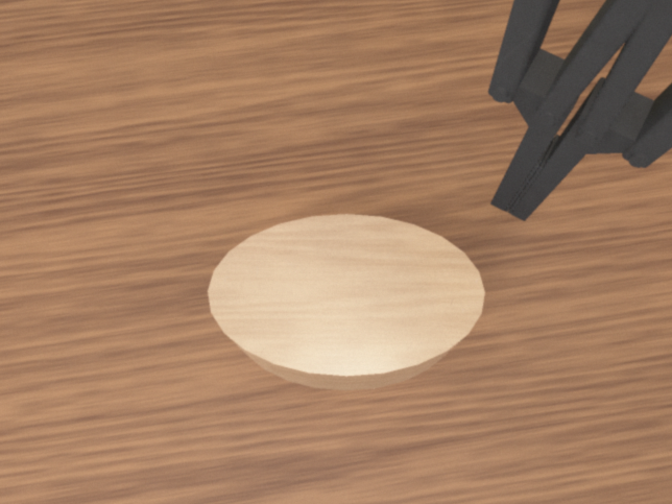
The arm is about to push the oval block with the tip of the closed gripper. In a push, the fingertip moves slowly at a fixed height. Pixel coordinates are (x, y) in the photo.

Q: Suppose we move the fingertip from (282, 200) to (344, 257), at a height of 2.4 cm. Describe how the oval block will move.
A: It slides, and turns clockwise by about 15° (seen from above).
